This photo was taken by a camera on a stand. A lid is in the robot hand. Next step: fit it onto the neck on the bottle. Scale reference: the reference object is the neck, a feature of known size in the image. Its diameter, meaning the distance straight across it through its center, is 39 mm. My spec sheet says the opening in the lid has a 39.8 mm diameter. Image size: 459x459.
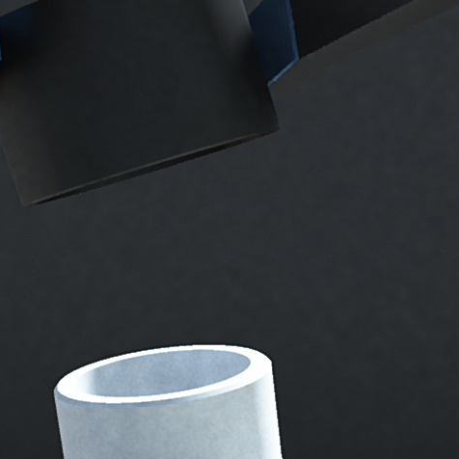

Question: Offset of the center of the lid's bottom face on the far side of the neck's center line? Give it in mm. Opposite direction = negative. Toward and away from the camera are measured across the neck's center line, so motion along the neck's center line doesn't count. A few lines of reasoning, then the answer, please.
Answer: Lower end at (153, 168), neck at (162, 371)
Gap along the axis ≈ 36.8 mm
Pushed straight on, it lands at (181, 385)
Its miss has a component of 16.4 px toward the camera
Scale that way ≈ 1.41 px/mm
Offset = 16.4 / 1.41 = 11.6 mm
Final answer: -11.6

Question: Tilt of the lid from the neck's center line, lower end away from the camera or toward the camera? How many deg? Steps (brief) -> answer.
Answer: If it were straight, the lid would be seen about 86° from end-on
It's seen about 91° from end-on
Its upper end leans 91 - 86 = 5° away from the camera, so its lower end points toward the camera
Final answer: 5 degrees toward

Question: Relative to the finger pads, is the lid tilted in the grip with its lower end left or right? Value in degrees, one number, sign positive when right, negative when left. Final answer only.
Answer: 13

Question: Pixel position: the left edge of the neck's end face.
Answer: (58, 385)

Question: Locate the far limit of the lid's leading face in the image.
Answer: (154, 171)

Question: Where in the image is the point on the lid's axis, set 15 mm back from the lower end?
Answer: (124, 78)

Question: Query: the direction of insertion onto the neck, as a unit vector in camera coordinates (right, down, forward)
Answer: [0.10, 0.97, 0.23]

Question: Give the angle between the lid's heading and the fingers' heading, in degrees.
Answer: 81

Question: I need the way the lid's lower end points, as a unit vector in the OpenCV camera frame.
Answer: [0.29, 0.94, 0.16]

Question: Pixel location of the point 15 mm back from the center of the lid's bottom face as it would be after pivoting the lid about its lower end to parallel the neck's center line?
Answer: (141, 74)
